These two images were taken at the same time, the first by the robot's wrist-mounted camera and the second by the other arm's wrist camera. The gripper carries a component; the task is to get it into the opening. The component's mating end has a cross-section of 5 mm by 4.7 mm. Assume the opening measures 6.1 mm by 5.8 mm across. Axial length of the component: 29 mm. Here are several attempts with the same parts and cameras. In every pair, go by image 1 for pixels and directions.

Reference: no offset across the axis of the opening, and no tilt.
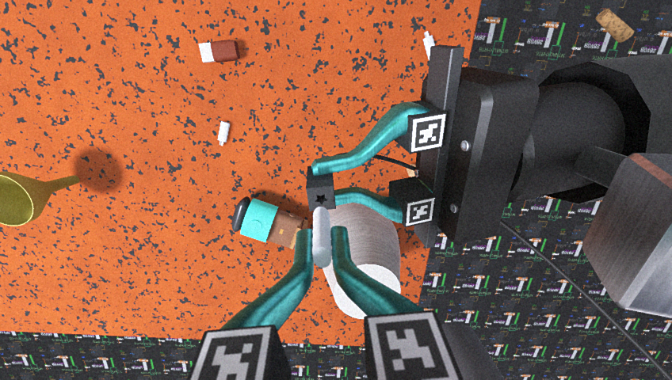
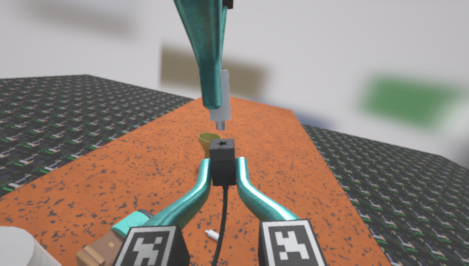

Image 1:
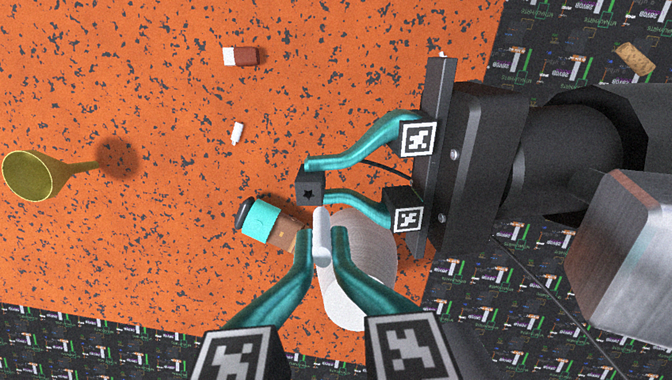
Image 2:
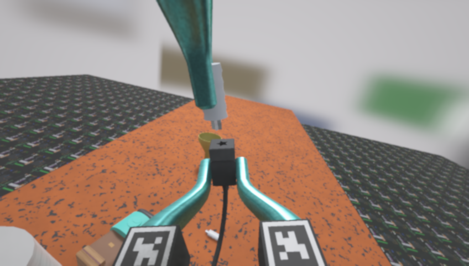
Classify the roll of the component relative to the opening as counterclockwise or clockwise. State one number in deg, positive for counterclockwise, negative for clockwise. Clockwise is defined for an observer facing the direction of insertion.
+3.4
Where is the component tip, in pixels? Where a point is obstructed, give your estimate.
(321, 209)
